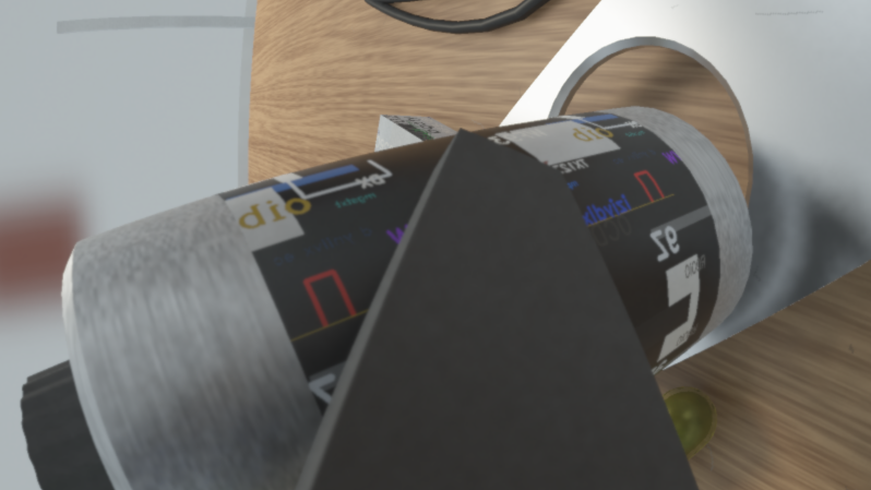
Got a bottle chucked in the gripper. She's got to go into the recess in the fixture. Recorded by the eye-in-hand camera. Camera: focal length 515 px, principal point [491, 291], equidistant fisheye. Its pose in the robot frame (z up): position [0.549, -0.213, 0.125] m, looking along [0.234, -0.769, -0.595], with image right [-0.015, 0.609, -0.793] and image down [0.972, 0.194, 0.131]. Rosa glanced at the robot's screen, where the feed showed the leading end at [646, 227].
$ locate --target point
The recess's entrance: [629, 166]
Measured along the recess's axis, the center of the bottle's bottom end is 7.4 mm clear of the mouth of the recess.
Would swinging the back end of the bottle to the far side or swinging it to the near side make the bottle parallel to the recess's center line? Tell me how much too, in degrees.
1° to the near side

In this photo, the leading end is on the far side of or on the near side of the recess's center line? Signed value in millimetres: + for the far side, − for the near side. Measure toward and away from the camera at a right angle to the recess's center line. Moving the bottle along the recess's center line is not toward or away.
-10.3

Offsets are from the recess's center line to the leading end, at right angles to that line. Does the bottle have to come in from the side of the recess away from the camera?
No

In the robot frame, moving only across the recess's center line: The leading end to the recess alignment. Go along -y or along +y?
-y

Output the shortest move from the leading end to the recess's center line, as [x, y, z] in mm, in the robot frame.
[-13.6, -11.2, 0.0]

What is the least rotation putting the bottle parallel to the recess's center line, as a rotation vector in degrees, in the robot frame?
[0, -12, 0]

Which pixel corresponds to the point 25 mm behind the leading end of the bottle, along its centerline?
[572, 258]

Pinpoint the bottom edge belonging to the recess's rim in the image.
[629, 291]

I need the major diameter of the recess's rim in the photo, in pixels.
248

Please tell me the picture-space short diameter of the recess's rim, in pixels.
200

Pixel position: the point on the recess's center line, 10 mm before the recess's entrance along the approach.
[604, 165]

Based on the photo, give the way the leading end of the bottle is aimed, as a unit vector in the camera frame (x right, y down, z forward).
[0.78, -0.33, 0.53]

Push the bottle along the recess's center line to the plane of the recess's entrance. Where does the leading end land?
[664, 225]
